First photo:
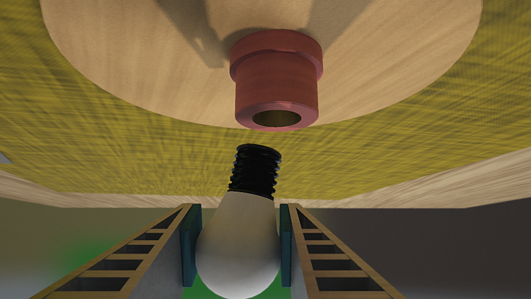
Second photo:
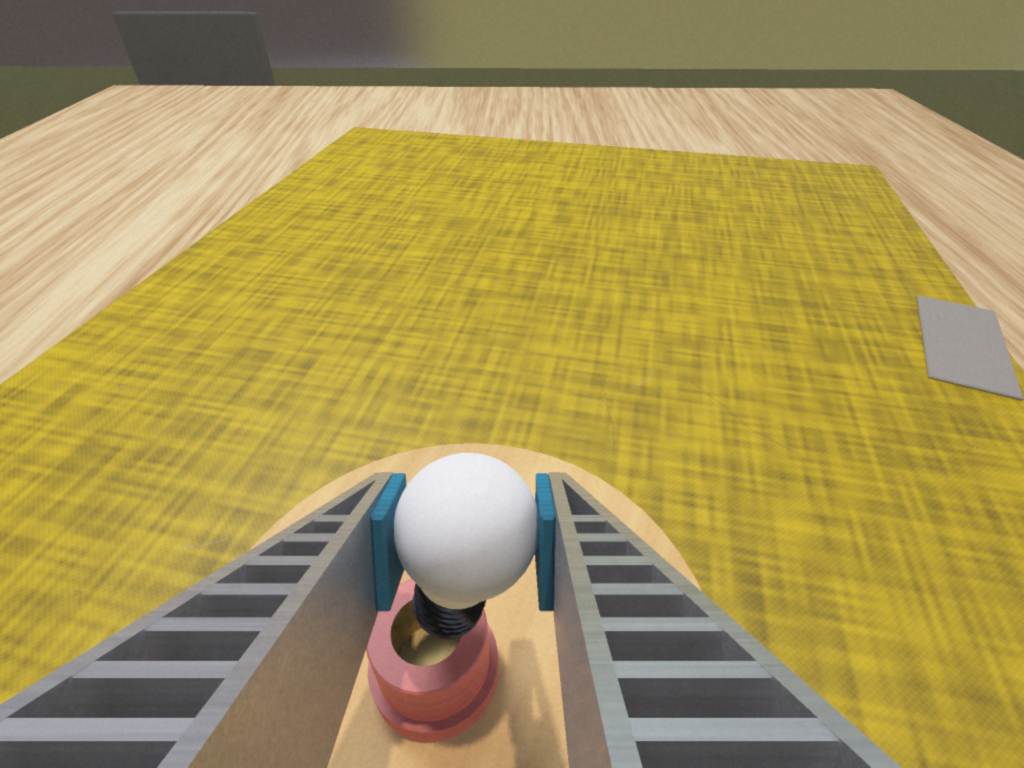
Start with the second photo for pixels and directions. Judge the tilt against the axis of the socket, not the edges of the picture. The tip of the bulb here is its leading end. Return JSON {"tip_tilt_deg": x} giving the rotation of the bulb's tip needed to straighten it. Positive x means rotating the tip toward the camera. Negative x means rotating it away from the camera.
{"tip_tilt_deg": 5}
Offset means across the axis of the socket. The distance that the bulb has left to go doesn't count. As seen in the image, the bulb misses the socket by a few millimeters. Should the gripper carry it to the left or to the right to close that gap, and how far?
To the left, 4.9 mm
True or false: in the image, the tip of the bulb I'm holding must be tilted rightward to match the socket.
True
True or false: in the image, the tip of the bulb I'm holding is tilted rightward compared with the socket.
False
